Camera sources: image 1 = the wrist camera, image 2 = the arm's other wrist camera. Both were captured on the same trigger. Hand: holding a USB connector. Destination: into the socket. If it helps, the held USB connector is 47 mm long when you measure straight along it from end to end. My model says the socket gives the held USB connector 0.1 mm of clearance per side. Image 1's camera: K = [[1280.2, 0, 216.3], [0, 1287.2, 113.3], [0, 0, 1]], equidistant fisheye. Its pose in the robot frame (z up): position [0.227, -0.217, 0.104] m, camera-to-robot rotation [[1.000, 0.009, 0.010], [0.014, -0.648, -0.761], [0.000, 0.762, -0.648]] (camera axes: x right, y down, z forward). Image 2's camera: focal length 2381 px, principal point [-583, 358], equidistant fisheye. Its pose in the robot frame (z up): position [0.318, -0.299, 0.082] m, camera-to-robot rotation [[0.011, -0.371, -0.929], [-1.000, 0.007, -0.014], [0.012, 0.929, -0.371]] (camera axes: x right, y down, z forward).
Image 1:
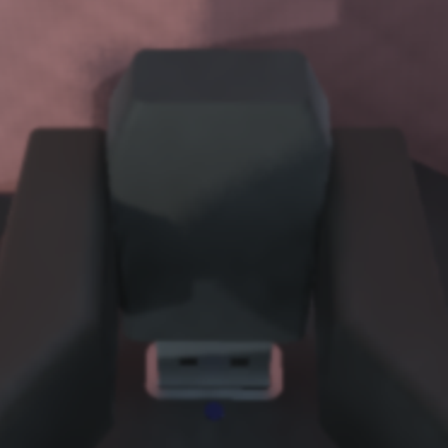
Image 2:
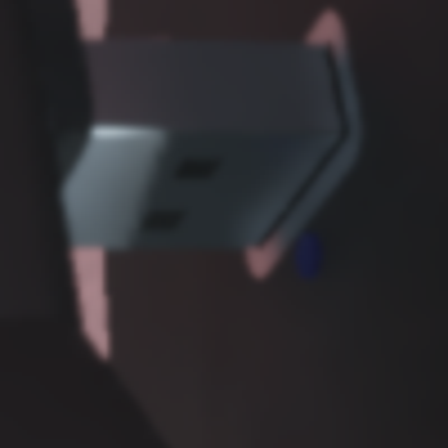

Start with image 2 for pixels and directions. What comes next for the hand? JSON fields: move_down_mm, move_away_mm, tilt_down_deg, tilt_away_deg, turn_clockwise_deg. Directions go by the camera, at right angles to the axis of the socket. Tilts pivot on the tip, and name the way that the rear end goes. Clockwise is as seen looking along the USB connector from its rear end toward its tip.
{"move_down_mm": 0.0, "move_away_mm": 0.0, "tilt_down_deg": 0, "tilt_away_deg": 0, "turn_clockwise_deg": 0}
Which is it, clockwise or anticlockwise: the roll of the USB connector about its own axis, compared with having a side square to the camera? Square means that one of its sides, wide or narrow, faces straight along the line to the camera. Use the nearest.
anticlockwise
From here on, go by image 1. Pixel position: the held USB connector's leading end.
[213, 369]
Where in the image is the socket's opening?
[214, 370]
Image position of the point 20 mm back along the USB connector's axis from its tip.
[215, 267]
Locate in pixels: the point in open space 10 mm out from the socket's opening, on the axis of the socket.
[215, 322]
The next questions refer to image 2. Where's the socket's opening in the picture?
[294, 149]
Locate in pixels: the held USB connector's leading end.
[291, 150]
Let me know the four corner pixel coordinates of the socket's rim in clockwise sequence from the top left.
[332, 35], [351, 135], [258, 254], [243, 162]
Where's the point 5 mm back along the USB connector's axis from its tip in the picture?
[186, 148]
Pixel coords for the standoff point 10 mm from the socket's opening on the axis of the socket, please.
[83, 146]
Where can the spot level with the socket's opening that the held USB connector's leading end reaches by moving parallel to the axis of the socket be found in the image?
[294, 150]
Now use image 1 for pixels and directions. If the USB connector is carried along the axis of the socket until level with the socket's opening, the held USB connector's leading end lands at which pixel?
[213, 370]
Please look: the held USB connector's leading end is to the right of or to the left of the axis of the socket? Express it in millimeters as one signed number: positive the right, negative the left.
-0.1
